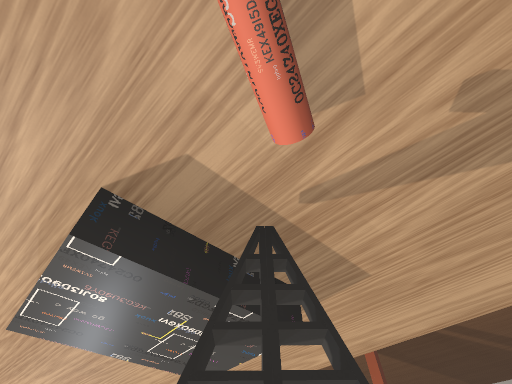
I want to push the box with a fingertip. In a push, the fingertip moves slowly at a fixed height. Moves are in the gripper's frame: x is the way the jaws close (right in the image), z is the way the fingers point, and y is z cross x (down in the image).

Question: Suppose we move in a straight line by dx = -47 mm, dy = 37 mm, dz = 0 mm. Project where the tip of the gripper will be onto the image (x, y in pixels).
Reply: (176, 278)

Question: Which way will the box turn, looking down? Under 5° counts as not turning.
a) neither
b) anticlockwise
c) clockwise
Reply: b
